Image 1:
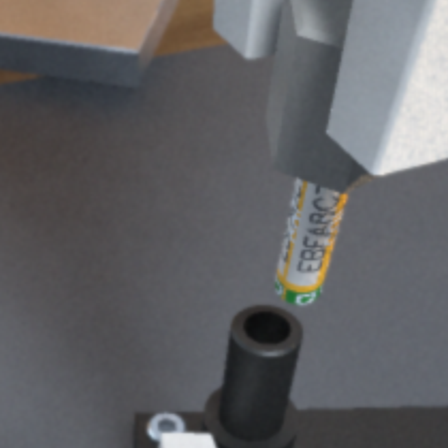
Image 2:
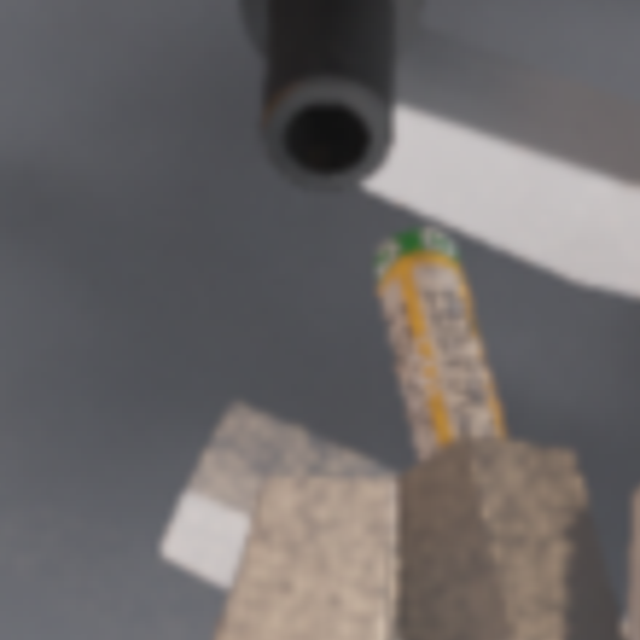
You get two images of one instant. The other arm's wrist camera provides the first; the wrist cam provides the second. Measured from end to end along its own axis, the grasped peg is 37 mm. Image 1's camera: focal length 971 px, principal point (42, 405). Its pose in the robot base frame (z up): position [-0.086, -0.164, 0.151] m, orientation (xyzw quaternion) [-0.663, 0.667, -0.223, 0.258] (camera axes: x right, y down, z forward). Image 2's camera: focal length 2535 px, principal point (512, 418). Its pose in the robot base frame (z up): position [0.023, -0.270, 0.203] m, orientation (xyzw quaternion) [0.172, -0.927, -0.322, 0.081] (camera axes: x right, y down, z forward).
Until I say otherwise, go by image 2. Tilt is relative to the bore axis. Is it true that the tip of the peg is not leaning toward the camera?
No

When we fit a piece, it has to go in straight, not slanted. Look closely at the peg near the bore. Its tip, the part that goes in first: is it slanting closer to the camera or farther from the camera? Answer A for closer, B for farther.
A

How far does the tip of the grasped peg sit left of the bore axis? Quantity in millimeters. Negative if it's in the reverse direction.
-5.5

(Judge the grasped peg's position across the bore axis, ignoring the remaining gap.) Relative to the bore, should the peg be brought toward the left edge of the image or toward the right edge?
It should be brought toward the left edge.

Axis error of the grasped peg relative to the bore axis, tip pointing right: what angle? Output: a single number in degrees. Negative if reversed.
-9

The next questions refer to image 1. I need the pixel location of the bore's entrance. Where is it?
(267, 327)

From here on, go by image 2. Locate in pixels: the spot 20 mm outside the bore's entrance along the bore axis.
(321, 325)

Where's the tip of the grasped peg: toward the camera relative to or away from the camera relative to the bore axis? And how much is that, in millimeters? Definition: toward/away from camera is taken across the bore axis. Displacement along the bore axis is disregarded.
0.8 mm away

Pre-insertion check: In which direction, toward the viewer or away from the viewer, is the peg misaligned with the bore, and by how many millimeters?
Away from the viewer, 0.8 mm

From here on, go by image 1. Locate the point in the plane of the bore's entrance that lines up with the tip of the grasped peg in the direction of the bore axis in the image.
(282, 360)

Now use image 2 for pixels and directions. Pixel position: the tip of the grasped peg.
(414, 254)

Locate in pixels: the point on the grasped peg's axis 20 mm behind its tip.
(472, 487)

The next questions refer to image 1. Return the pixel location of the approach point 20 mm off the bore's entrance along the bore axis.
(291, 194)

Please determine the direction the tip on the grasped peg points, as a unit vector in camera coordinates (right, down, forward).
[0.08, 0.50, 0.86]

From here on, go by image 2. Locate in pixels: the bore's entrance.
(327, 138)

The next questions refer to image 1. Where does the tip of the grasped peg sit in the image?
(297, 289)

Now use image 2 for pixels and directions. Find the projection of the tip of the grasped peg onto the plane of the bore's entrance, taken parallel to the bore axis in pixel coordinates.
(412, 151)
